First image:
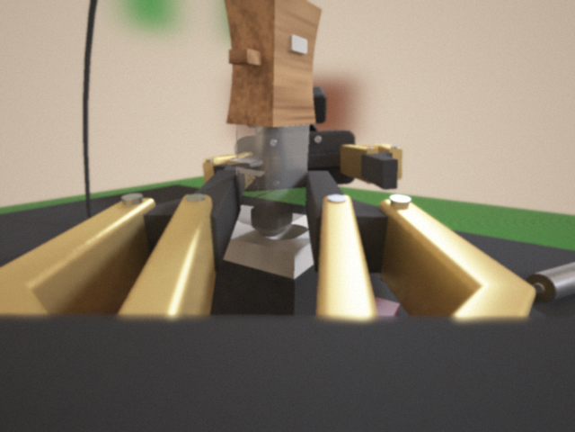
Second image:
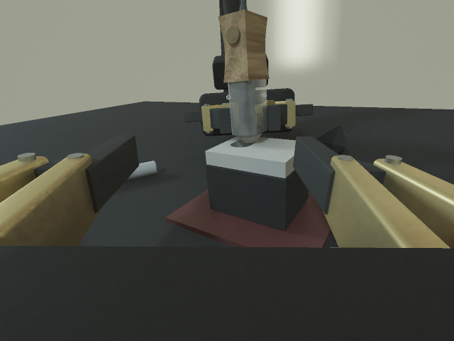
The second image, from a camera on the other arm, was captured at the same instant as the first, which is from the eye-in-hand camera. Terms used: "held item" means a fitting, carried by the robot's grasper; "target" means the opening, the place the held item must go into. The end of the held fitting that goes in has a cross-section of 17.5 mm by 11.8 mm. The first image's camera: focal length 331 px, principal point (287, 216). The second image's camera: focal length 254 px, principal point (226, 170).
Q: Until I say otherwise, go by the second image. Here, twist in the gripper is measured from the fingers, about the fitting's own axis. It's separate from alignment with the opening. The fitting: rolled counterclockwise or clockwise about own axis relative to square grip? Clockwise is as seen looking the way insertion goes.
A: clockwise
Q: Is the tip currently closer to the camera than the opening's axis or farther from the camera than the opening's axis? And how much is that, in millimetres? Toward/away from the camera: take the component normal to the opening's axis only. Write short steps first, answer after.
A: The second image: tip at (250, 141), opening at (243, 143)
The first image: tip at (272, 231), opening at (285, 231)
Let g be the gap along the axis, d the offset away from the second image's camera, and s the offset to the right in the second image
s ≈ 4.9 mm
In the second image it looks 1.1 mm out along the axis: 0.96 g + 0.27 d = 1.1
In the first image it looks -0.3 mm out along the axis: 0.95 g - 0.31 d = -0.3
Solving: g = 0.5 mm, d = 2.4 mm
=> farther, 2.4 mm
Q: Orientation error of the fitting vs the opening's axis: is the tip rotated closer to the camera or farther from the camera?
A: closer
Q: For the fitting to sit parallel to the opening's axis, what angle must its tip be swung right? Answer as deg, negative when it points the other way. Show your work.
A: Tip at (250, 141)
50 mm back along its center line: (246, 59)
If it were straight, that would be at (247, 59)
The difference has a component of 1.6 px left
At about 1.68 px/mm, that's 1.6 / 1.68 = 1.0 mm
Its top leans asin(1.0 / 50) = 1° that way, so its tip points right
=> -1
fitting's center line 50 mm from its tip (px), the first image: (274, 83)
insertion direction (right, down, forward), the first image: [-0.01, 0.96, 0.27]
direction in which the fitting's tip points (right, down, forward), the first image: [-0.03, 0.95, 0.32]
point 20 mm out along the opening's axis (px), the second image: (241, 112)
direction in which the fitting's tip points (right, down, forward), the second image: [0.09, 0.94, 0.32]
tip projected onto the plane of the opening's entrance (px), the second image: (250, 141)
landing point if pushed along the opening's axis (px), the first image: (272, 233)
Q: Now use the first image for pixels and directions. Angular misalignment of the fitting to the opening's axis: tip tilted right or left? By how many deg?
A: left, 1 degree
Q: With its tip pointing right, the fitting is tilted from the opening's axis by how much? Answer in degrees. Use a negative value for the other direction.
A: -1
